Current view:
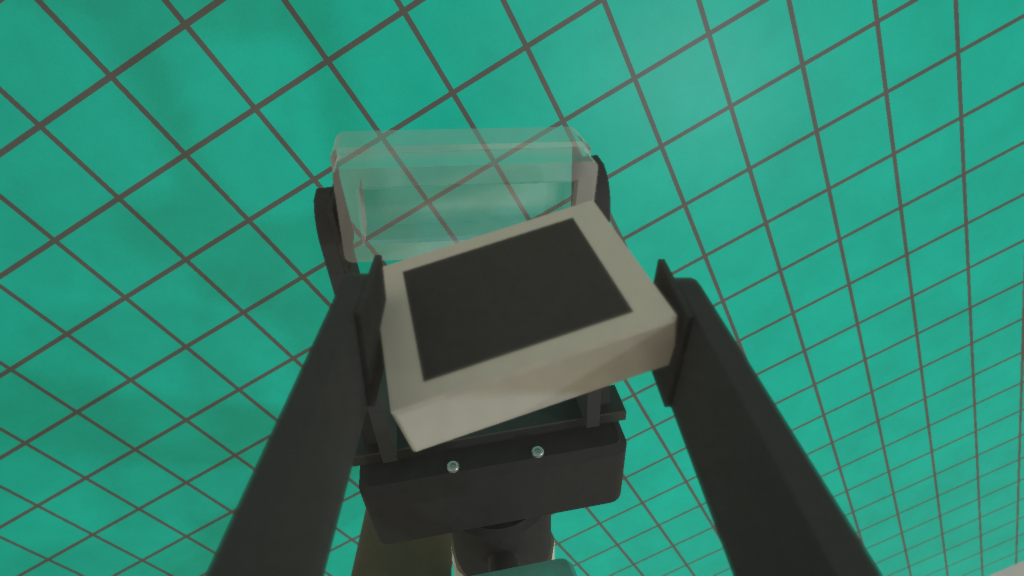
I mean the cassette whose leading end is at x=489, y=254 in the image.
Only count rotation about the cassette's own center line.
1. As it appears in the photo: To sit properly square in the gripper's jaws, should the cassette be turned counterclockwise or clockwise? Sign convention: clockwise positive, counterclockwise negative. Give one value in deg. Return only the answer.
13
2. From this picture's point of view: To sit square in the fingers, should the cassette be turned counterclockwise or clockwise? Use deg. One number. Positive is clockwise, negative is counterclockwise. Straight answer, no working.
13
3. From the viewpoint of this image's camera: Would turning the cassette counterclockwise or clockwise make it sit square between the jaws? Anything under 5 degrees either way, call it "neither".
Clockwise
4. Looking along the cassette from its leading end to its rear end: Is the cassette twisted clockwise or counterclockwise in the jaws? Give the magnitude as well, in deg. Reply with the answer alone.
Clockwise, 13 degrees
